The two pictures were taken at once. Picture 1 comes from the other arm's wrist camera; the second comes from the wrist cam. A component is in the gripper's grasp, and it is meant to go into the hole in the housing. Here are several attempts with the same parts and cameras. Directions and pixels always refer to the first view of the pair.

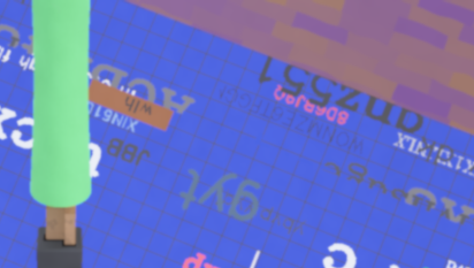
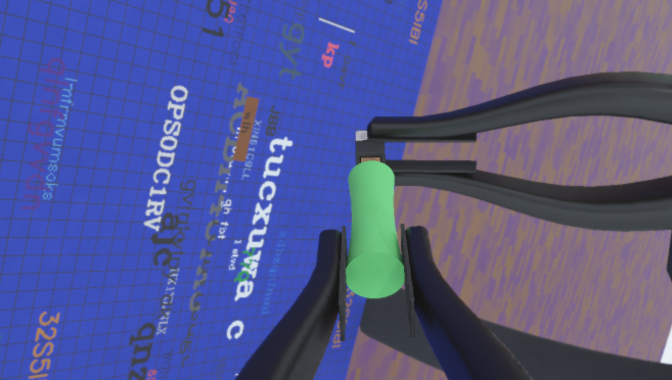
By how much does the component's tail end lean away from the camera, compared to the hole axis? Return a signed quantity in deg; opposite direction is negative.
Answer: -0.2
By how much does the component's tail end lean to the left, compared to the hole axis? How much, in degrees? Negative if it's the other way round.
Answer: -0.1
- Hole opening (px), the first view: (59, 237)
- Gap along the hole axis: 0.2 mm

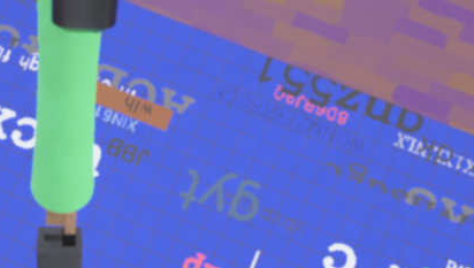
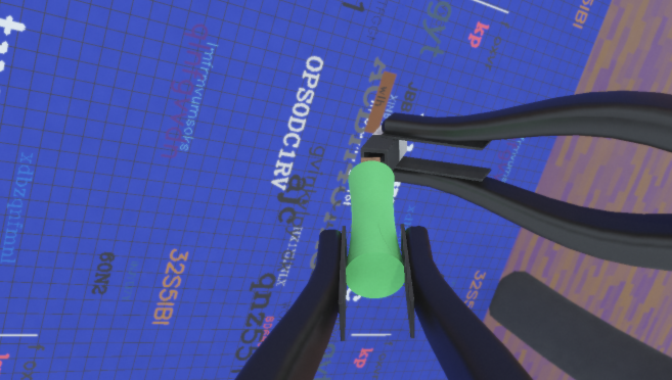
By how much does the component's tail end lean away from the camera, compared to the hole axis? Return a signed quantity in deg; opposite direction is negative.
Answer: -18.7
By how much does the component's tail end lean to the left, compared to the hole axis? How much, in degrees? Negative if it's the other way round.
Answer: -1.8
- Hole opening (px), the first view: (59, 237)
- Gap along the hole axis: 3.7 mm

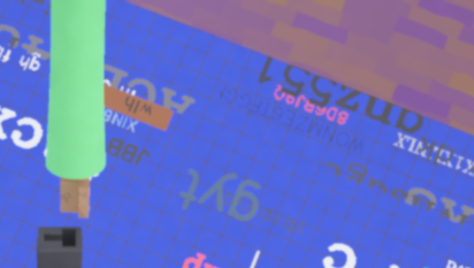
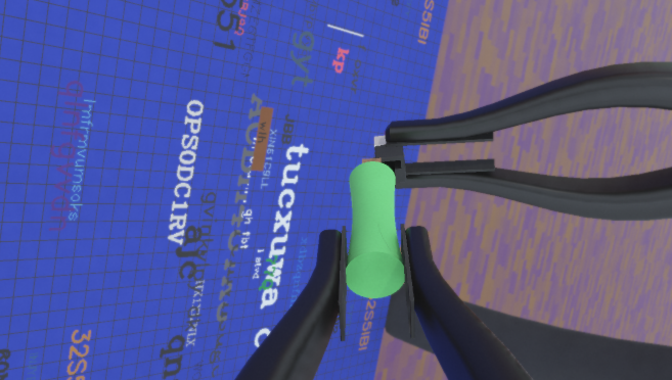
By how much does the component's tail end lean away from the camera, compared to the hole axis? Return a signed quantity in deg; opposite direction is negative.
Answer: +0.3
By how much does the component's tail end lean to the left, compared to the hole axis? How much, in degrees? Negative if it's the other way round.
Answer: -0.3
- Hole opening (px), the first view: (59, 237)
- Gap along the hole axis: 3.1 mm

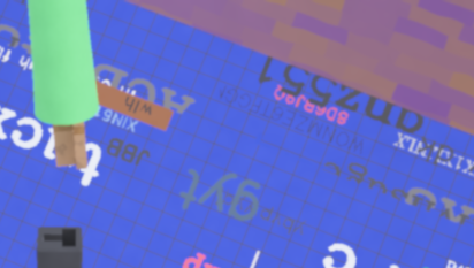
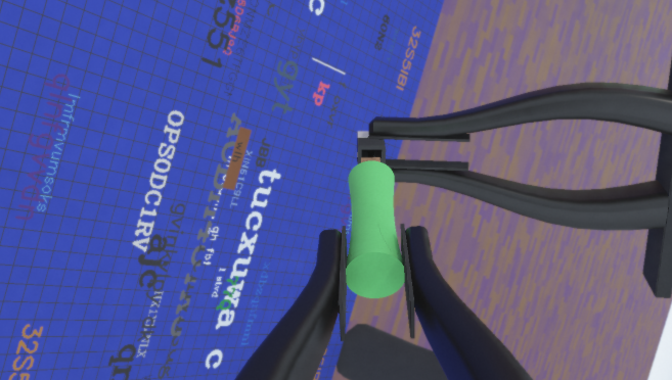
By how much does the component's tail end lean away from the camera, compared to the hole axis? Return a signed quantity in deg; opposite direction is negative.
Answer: +0.9
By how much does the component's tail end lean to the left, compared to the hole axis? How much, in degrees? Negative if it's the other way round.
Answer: +5.1
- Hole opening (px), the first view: (59, 237)
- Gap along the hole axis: 17.6 mm
